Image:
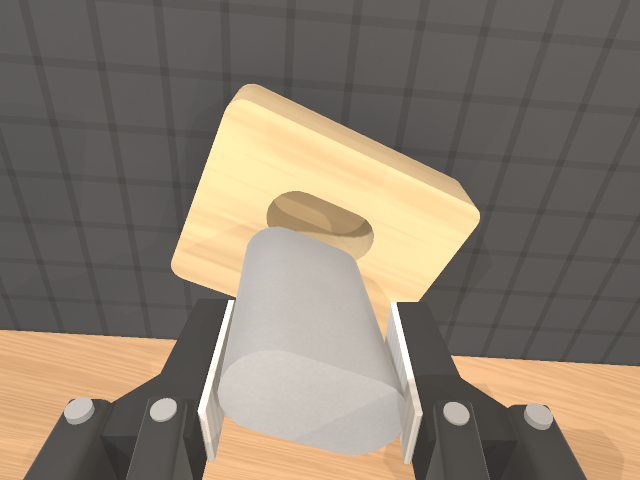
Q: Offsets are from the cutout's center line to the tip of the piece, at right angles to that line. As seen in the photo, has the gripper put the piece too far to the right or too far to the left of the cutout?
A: It has put it too far to the left.
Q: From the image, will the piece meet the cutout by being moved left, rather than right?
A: No
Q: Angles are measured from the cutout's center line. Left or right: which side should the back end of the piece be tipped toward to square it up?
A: Left
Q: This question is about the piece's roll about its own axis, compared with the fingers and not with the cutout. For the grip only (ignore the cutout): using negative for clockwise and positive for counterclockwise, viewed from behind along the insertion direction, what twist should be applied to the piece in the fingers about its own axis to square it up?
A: 24°
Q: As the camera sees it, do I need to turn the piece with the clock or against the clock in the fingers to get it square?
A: against
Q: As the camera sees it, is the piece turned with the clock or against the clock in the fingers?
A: with
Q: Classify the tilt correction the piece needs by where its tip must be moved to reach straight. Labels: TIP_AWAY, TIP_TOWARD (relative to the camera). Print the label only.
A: TIP_TOWARD
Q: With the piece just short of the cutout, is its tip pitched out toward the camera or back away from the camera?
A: Back away from the camera
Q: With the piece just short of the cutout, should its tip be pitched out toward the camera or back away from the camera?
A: Out toward the camera
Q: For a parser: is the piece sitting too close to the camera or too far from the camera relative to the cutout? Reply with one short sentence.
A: It is too far from the camera.
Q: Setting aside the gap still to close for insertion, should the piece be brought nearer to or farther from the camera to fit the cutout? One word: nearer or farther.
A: nearer
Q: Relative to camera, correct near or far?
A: Near
